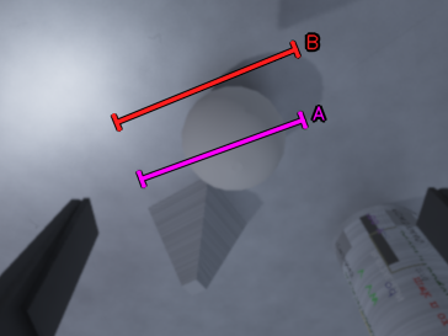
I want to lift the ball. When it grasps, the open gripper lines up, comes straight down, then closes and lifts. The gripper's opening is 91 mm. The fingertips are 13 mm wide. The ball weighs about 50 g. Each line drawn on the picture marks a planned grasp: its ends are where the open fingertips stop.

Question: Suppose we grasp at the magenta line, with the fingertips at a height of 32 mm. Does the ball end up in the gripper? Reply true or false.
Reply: true
